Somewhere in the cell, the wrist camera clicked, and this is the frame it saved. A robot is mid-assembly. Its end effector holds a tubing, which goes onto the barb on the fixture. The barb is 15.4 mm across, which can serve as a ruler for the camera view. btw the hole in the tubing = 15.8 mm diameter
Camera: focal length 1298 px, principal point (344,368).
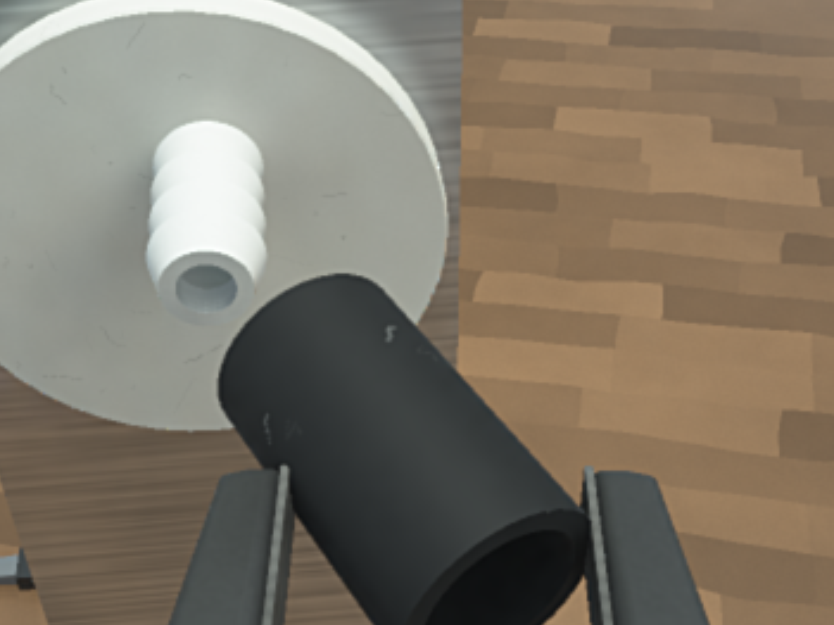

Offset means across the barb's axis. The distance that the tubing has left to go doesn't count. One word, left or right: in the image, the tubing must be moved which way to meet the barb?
left
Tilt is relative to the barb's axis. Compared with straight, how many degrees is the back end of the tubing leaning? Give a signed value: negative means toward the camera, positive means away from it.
+2°
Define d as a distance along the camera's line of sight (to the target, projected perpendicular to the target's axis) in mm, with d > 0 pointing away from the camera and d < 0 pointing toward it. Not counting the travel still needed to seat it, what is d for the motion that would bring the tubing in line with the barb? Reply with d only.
13.9
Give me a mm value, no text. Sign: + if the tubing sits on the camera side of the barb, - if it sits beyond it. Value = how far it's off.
13.9
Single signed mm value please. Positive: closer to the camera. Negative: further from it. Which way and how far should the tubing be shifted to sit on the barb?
-13.9
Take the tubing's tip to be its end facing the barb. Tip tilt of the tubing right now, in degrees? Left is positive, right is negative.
+26°
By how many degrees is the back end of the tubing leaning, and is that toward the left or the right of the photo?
26°, toward the right.
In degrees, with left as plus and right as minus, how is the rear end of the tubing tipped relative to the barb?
-26°
